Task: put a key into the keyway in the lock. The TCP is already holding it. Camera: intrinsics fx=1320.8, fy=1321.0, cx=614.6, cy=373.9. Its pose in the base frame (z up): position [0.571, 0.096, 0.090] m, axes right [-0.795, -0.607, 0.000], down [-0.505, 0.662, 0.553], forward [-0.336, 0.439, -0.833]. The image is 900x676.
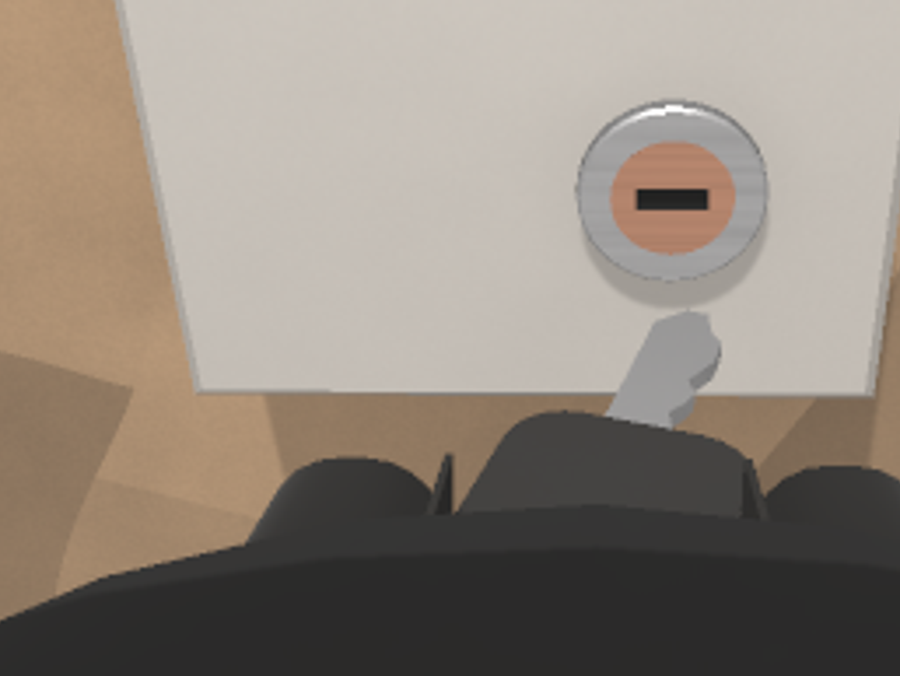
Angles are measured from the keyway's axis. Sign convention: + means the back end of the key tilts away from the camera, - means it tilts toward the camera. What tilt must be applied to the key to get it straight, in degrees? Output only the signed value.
+2
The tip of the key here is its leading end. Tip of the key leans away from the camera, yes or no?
Yes
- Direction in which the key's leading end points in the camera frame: [0.29, -0.53, 0.80]
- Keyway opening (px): [672, 199]
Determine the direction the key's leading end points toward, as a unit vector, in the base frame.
[-0.23, -0.17, -0.96]
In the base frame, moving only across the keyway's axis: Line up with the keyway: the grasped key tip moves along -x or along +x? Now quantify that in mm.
5.8 mm +x
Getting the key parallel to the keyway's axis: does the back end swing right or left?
Right
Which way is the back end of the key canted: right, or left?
It's canted left.
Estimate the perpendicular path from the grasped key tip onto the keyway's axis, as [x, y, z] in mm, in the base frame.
[5.8, -4.1, 0.0]
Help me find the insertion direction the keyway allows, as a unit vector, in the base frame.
[0.00, 0.00, -1.00]
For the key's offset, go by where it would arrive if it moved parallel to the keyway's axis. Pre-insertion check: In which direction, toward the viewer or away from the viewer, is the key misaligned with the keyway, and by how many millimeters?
Away from the viewer, 6.9 mm
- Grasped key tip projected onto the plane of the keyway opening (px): [690, 255]
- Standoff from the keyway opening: 13.7 mm
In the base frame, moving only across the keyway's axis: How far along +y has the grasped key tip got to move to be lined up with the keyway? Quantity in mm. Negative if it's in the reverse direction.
-4.1
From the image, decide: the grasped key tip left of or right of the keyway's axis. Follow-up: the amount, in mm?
1.4 mm right
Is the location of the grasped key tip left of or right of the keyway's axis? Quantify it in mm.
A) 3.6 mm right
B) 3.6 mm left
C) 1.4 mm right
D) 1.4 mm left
C
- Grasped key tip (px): [697, 320]
